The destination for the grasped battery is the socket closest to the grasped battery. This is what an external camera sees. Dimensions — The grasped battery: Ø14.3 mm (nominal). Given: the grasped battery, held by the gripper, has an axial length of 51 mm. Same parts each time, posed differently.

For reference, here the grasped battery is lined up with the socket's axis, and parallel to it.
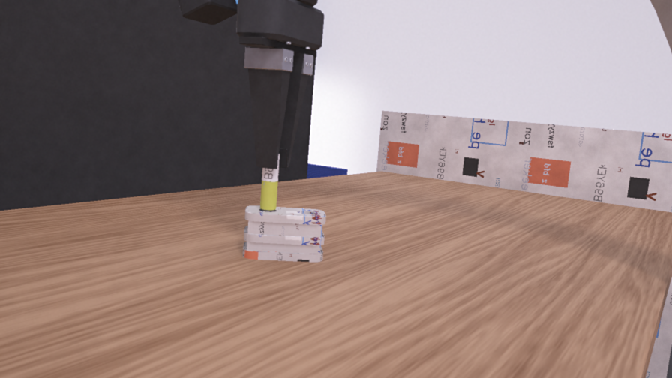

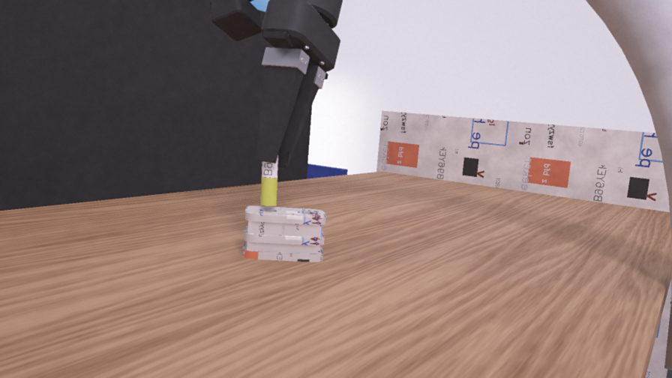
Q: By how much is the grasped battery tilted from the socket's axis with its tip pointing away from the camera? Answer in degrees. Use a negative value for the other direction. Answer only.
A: -7

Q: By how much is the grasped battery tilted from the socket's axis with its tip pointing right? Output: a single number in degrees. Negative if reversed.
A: 2

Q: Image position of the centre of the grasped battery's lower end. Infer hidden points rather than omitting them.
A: [268, 205]

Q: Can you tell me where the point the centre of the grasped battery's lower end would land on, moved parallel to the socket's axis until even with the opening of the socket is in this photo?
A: [268, 208]

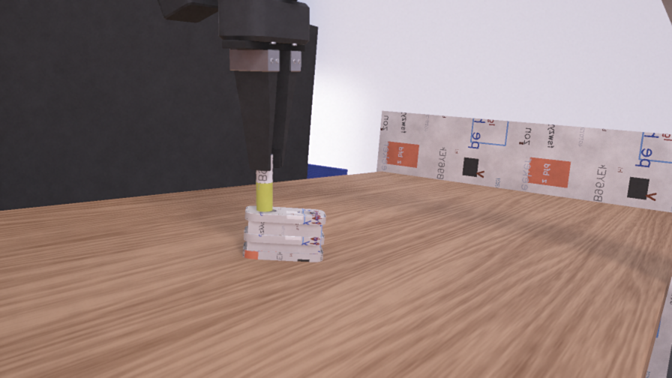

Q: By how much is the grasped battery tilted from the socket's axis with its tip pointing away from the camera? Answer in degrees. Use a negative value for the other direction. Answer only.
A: 4

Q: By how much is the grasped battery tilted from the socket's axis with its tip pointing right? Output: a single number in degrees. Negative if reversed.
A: 4

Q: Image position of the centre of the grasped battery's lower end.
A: [264, 210]

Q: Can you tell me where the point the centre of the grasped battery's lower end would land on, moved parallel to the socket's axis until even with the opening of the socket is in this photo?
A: [264, 211]

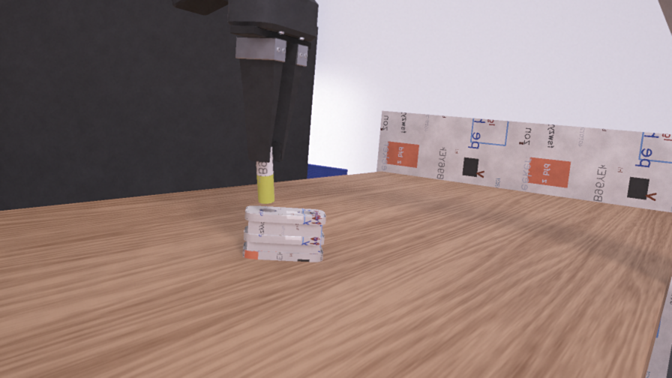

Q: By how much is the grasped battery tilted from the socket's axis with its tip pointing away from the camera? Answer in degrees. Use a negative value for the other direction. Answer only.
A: 11

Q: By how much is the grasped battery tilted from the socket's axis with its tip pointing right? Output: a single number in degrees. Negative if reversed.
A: 6

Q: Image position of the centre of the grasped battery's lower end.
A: [266, 201]

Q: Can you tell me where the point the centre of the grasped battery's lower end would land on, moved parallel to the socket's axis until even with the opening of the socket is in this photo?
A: [265, 210]

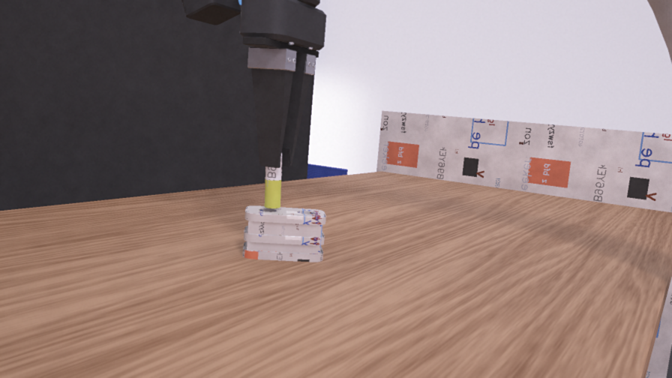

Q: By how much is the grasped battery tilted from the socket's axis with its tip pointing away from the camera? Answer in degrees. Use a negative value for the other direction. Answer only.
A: 1

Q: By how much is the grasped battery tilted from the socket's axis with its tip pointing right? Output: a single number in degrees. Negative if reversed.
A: 2

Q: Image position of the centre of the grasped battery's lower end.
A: [272, 207]

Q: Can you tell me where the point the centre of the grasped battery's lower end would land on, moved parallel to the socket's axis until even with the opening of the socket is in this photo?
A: [272, 209]

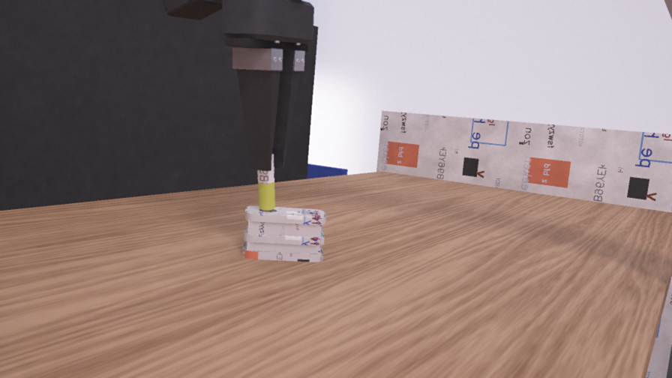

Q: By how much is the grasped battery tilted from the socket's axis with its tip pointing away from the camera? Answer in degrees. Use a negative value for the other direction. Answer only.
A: 13

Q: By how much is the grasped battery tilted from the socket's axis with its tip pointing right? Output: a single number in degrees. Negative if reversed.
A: 5

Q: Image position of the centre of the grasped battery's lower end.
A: [267, 207]

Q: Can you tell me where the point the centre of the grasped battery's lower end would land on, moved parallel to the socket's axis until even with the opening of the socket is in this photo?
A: [266, 210]
